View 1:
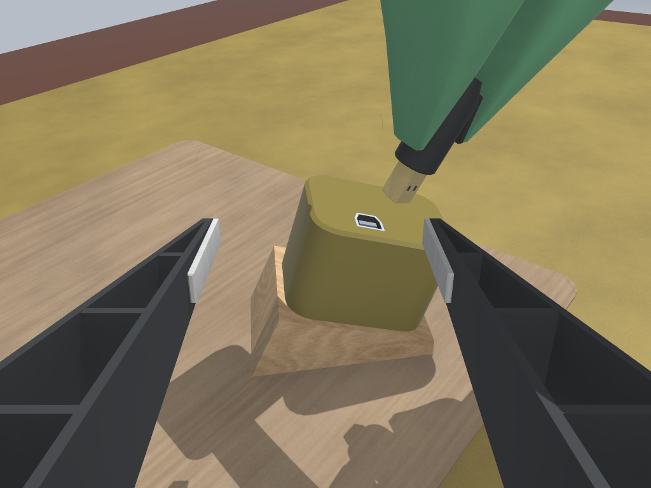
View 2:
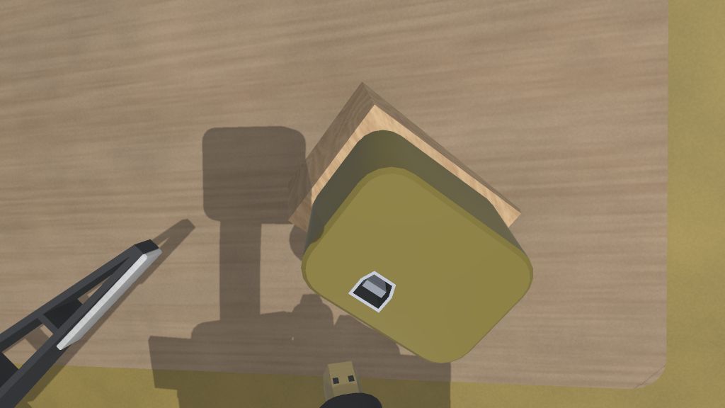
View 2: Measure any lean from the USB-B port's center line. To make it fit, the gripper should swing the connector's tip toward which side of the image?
Right

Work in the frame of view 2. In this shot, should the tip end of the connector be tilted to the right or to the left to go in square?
It should be tilted to the right.

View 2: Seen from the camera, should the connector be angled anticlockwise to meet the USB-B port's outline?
No

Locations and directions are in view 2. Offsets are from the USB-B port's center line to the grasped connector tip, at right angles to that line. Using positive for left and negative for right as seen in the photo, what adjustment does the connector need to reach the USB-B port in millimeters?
-9.0 mm

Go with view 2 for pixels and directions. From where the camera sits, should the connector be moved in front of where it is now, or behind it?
in front

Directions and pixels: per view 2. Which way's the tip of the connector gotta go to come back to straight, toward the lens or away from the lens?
Away

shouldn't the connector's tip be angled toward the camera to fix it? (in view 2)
no

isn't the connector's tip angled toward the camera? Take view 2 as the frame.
yes
